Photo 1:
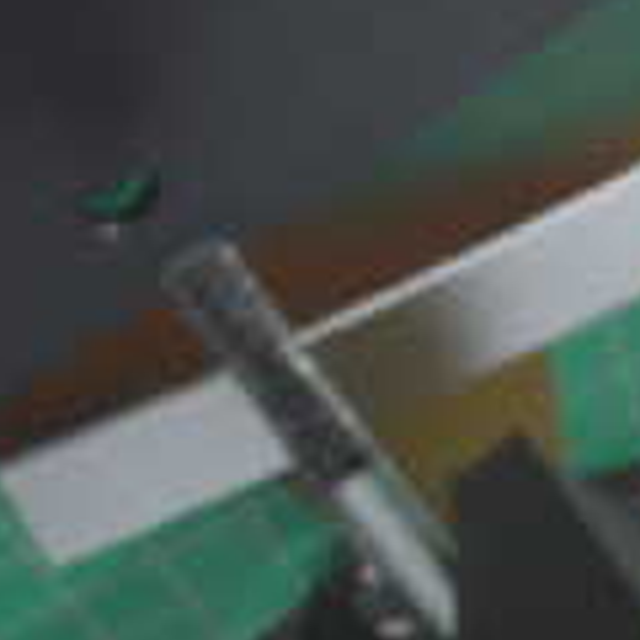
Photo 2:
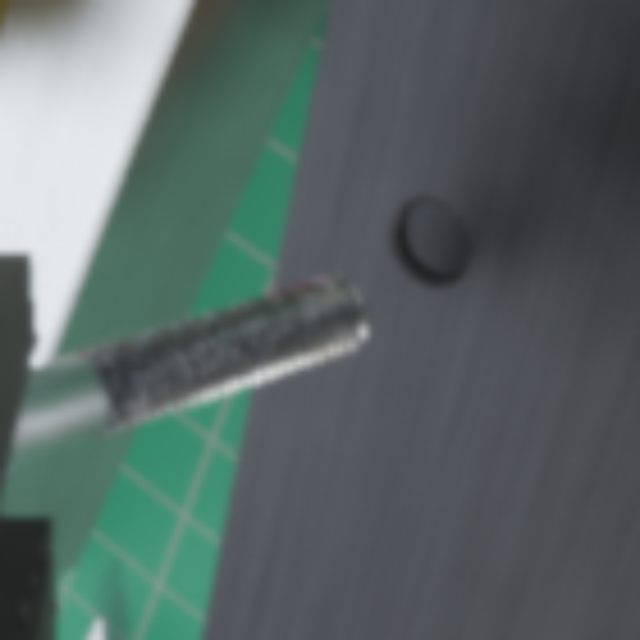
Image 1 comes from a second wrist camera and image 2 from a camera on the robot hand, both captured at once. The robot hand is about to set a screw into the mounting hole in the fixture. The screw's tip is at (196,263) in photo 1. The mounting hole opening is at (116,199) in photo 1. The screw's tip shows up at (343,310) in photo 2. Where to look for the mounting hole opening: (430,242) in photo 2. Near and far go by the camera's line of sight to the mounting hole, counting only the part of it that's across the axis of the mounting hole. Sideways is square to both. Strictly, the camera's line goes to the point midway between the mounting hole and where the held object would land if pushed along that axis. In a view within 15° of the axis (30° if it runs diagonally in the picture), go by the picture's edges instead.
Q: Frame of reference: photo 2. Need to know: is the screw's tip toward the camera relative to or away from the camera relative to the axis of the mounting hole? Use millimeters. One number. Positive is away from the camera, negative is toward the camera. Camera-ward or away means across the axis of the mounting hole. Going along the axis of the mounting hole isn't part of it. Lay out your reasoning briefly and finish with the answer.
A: Photo 2: tip at (343,310), mounting hole at (430,242)
Photo 1: tip at (196,263), mounting hole at (116,199)
Let g be the gap along the axis, d the offset away from photo 2's camera, and s the offset downward in photo 2
s ≈ 1.0 mm
In photo 2 it looks 8.3 mm out along the axis: 0.58 g + 0.82 d - 0.01 s = 8.3
In photo 1 it looks 3.4 mm across the axis (right is positive): 0.89 d + 0.45 s = 3.4
Solving: g = 9.6 mm, d = 3.3 mm
Final answer: 3.3
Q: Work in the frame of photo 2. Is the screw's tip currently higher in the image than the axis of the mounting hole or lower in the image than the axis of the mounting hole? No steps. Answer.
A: Lower
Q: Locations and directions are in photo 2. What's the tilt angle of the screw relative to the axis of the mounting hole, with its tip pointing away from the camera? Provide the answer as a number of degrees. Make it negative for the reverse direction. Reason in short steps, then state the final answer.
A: Tip at (343,310)
20 mm back along its center line: (121,383)
If it were straight, that would be at (181,410)
The difference has a component of 46.9 px away from the camera
At about 10.06 px/mm, that's 46.9 / 10.06 = 4.7 mm
Its back end leans asin(4.7 / 20) = 14° that way, so its tip points toward the camera
Final answer: -14
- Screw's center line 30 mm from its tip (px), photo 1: (414,560)
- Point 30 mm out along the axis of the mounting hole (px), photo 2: (201,380)
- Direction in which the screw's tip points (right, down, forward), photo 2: [0.77, -0.21, 0.60]
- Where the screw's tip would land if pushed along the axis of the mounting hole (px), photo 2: (408,270)
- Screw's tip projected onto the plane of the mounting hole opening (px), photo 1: (156,186)
